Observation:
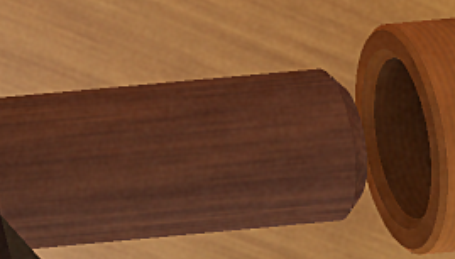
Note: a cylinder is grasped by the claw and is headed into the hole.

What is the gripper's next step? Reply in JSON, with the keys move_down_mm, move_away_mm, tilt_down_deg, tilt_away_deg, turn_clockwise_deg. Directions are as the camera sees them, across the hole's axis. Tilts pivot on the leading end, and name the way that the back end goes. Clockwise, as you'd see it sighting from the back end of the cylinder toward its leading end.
{"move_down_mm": 0.0, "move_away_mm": 0.1, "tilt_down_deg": 0, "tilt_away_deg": 0, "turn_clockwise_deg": 0}
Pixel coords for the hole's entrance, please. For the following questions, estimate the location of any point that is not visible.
[394, 138]
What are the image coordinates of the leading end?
[345, 142]
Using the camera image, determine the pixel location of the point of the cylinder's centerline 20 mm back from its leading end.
[78, 166]
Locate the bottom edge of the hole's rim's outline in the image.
[407, 219]
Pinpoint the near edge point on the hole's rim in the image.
[424, 135]
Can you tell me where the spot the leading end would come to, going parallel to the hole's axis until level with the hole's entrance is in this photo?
[395, 137]
